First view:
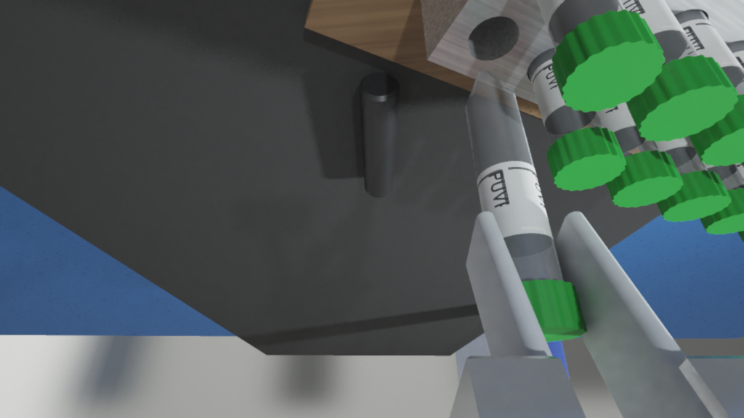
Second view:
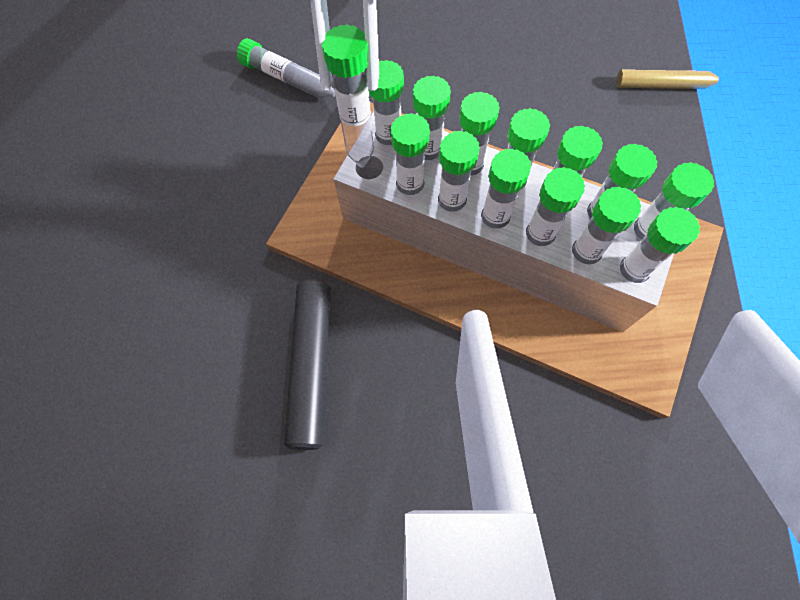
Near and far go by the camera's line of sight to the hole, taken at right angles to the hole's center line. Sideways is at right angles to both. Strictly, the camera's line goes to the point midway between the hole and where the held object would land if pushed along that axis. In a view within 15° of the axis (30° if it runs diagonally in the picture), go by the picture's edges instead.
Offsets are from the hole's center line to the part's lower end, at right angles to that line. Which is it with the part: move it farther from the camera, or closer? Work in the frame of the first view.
Move it closer to the camera, 4 mm.
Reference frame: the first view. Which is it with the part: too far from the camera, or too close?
Too far from the camera, 4 mm.
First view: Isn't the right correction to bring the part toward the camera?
Yes
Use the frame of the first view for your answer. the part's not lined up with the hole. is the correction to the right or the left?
to the right
